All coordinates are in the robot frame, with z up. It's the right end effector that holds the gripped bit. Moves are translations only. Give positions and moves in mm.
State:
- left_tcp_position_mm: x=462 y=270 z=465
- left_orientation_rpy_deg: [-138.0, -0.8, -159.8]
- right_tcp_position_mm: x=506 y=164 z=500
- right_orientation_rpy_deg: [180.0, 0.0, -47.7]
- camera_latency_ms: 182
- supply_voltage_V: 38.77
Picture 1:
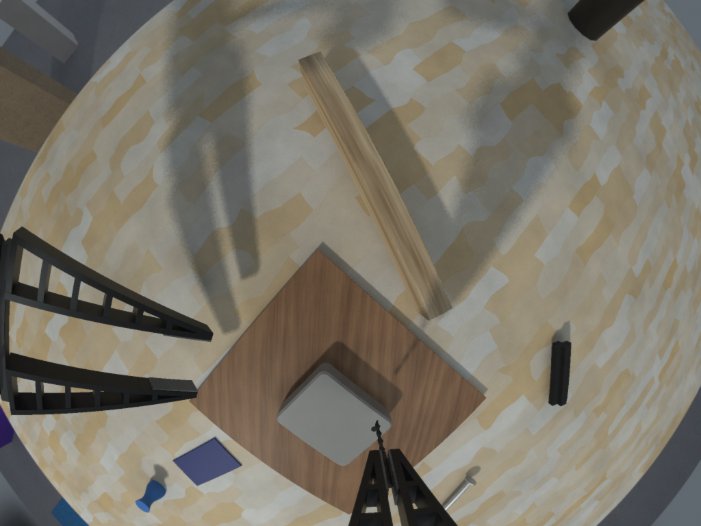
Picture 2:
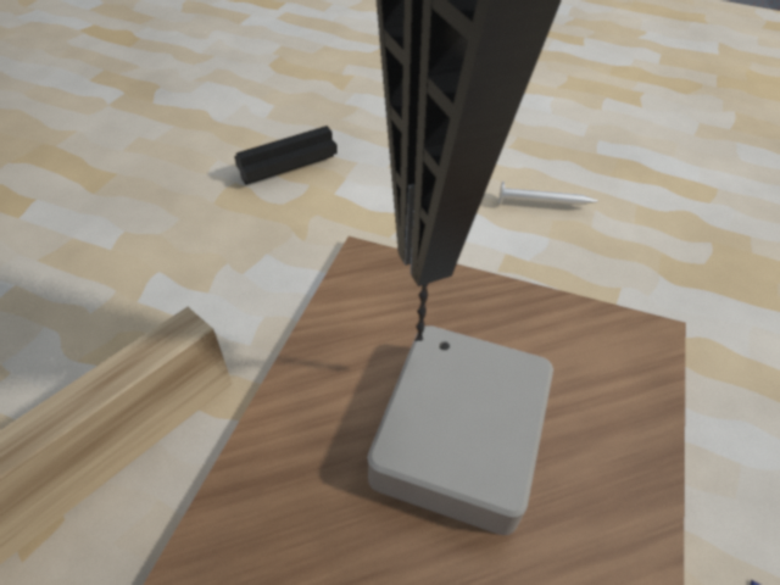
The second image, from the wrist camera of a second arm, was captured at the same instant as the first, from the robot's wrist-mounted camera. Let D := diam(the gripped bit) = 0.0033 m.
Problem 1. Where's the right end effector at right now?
x=506 y=164 z=500

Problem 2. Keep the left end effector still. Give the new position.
x=462 y=270 z=465
